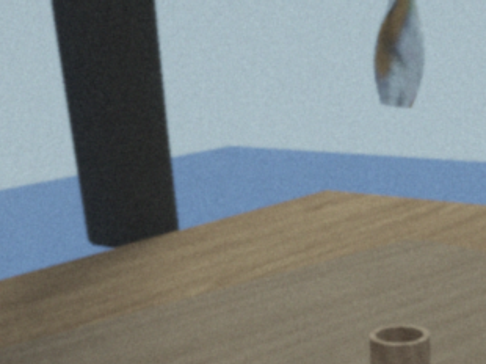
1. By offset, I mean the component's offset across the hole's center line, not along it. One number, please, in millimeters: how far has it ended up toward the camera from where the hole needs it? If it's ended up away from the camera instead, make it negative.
-3 mm
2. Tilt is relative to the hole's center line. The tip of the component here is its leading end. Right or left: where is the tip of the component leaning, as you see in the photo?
left
